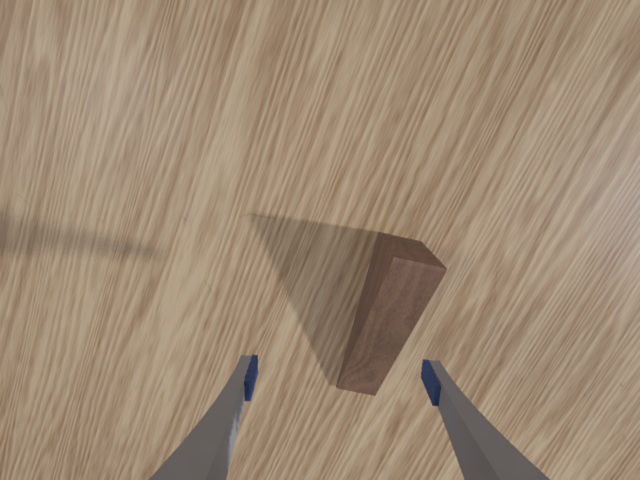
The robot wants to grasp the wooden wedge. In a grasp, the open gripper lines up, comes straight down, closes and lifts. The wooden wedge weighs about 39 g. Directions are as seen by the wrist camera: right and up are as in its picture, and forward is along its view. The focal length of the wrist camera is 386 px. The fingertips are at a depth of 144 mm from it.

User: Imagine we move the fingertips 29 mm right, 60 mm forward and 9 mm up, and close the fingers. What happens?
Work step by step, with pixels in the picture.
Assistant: Open fingertips: [331, 309] and [446, 312]
Their height above the table: 23 mm
Way in: clear.
The fingers overlap it by 11 mm from their tips.
Width at the pads: 26 mm
Once gripped, the pads press on it about 10° from head-on.
Weight: about 39 g
Center of mass: [387, 306], 1 mm horizontally from the middle of where it's gripped
The pads can hold that.
Answer: It's held firmly, and lifts cleanly.

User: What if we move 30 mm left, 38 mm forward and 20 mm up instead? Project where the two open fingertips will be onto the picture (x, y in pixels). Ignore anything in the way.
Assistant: [208, 295] and [337, 299]
